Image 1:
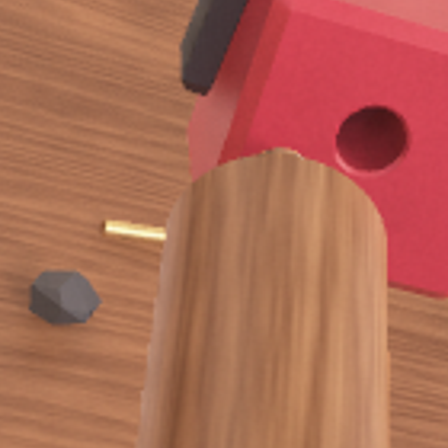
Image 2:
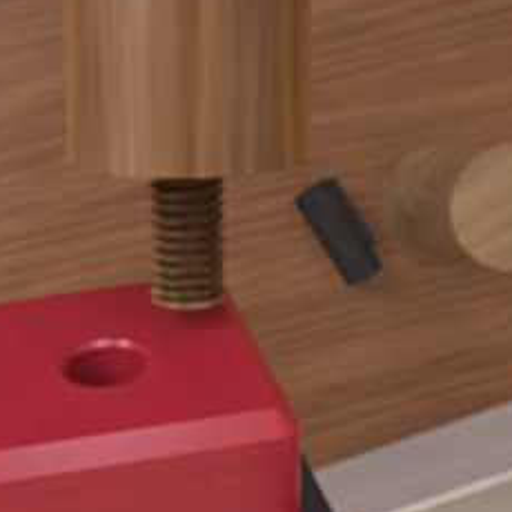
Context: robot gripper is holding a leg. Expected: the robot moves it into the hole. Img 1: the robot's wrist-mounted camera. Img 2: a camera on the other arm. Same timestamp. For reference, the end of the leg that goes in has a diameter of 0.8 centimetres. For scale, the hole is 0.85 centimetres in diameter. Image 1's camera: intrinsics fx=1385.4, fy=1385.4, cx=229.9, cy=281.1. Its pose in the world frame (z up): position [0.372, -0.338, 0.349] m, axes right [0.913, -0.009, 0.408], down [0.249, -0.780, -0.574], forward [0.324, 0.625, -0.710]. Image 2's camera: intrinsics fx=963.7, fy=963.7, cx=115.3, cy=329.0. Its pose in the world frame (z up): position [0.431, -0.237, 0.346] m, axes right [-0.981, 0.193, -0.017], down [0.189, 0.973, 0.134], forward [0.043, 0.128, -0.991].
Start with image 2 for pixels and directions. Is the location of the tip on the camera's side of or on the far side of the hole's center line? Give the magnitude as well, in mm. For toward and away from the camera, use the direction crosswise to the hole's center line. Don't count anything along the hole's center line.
7.1 mm to the far side

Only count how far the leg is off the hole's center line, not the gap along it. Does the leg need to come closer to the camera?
Yes.

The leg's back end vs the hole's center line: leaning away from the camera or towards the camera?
away

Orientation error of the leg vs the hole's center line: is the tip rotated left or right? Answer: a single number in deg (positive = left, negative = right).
4.0

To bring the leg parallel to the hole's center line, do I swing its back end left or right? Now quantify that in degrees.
4.0° left
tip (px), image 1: x=280, y=174
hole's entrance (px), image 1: x=371, y=141
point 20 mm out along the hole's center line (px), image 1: x=401, y=218
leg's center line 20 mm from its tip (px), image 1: x=273, y=275
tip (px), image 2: x=187, y=299
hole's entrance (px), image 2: x=105, y=362
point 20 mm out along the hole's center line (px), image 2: x=84, y=176
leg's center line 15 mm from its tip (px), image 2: x=186, y=158
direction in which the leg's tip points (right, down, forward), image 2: [0.03, 0.95, 0.33]
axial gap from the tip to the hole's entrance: 2.7 mm
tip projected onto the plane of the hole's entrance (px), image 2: x=188, y=321
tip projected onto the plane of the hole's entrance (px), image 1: x=277, y=164
